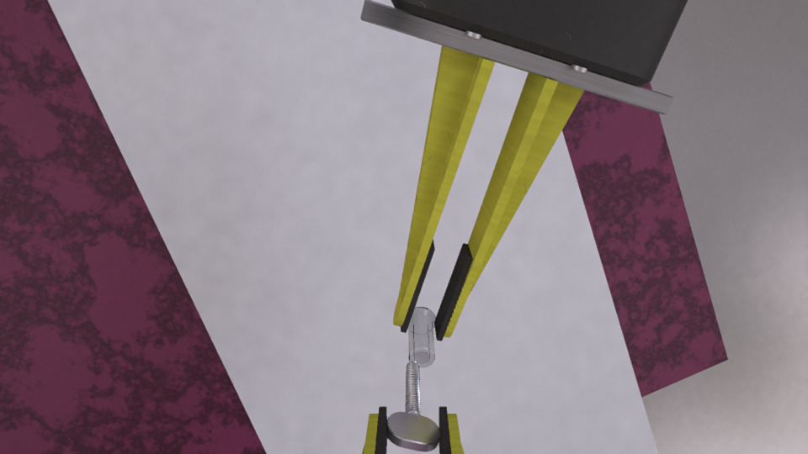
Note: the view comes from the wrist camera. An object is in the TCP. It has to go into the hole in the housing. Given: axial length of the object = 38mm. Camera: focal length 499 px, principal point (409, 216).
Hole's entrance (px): (422, 358)
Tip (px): (412, 366)
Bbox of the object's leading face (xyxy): [406, 360, 419, 372]
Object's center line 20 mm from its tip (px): (412, 404)
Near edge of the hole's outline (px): (421, 352)
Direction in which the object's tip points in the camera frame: [0.00, -0.33, 0.94]

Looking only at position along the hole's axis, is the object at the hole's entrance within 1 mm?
Yes
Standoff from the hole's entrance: 0 mm
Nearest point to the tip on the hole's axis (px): (422, 359)
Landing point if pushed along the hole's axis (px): (412, 365)

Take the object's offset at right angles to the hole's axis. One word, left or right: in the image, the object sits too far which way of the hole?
left

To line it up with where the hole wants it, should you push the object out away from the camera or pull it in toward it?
Pull in

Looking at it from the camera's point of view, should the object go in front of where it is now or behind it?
front

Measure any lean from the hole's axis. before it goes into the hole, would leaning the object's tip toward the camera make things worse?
no

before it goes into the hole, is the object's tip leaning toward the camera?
no
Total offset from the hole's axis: 5 mm
